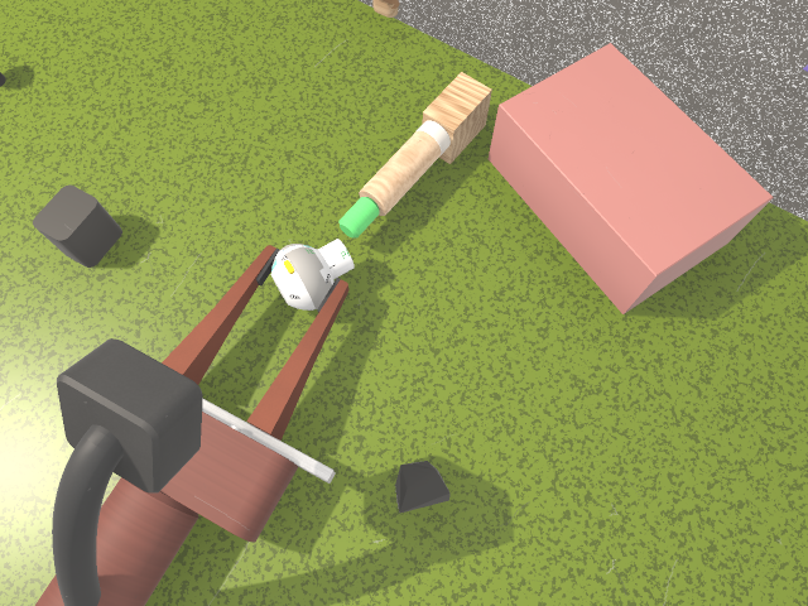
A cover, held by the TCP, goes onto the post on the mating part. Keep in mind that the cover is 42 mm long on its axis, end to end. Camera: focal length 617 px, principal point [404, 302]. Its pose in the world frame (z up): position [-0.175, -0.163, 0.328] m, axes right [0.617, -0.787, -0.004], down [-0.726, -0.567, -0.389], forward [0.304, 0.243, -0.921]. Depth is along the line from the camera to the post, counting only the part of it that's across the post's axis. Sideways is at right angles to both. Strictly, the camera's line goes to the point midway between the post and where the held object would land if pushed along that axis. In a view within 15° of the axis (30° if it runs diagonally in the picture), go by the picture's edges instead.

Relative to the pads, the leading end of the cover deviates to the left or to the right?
right

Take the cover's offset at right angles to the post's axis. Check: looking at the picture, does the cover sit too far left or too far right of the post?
Too far right

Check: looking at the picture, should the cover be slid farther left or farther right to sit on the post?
Farther left

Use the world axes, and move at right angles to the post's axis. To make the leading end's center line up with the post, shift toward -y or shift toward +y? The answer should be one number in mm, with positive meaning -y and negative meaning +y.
-8.9

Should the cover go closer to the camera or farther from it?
Farther

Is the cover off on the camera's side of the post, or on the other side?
the camera's side

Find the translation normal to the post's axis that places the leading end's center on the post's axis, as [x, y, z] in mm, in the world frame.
[0.0, 8.9, -0.1]

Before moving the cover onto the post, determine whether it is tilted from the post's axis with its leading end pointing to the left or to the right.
right

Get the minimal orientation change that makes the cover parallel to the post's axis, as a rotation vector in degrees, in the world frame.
[0, 0, 19]
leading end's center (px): [346, 253]
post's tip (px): [346, 231]
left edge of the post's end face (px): [339, 224]
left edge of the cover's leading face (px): [337, 238]
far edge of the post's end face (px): [344, 233]
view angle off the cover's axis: 80°
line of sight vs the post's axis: 71°
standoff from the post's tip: 11.0 mm
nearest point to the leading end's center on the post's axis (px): [333, 244]
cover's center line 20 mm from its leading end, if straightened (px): [322, 278]
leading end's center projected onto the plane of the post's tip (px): [358, 239]
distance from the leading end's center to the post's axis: 8.9 mm
